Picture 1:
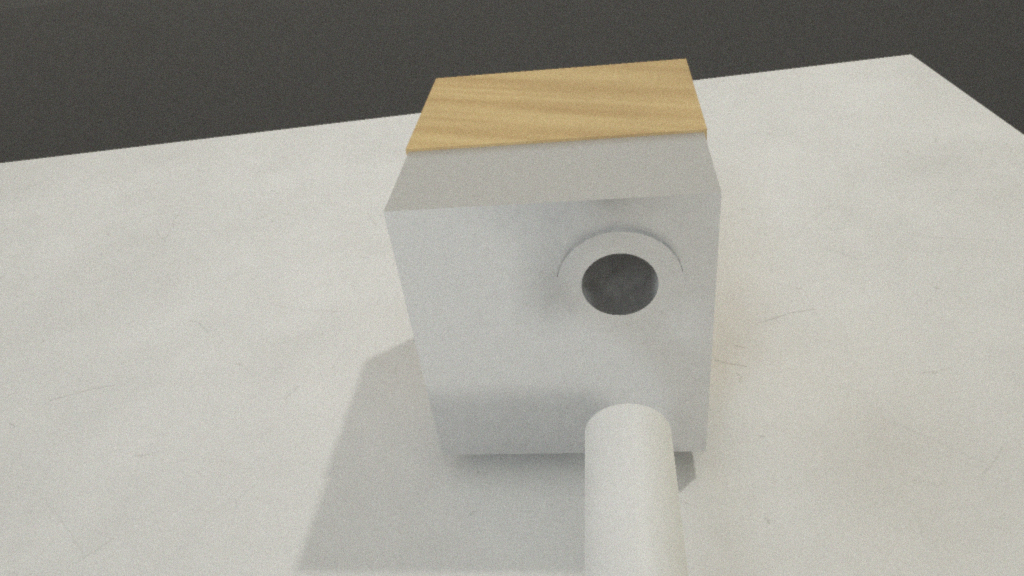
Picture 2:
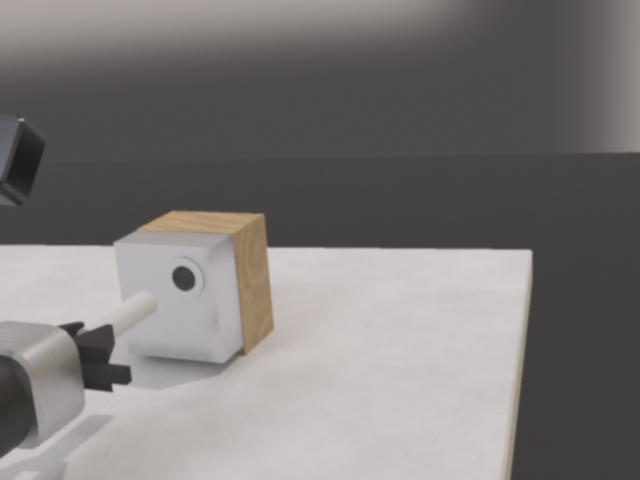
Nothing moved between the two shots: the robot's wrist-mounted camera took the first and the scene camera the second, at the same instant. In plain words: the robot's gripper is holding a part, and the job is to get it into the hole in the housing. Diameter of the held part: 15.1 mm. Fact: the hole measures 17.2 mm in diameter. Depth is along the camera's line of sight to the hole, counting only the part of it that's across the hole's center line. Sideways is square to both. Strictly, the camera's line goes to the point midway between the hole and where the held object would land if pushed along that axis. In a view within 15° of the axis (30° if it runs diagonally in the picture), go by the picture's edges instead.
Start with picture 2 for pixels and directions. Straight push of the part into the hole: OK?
Yes. It's lined up and straight, so guide it straight in.
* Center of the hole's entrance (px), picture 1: x=619, y=285
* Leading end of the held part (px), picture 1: x=627, y=433
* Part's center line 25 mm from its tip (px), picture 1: x=635, y=558
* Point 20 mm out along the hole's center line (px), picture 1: x=623, y=342
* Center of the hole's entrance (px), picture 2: x=183, y=278
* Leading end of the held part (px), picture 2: x=146, y=303
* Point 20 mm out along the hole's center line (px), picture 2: x=167, y=289
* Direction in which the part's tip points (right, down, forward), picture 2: [0.36, -0.29, 0.89]
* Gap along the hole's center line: 44.9 mm
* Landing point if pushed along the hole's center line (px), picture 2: x=183, y=278
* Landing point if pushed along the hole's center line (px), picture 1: x=619, y=285
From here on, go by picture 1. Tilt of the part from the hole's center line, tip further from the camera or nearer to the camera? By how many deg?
0°
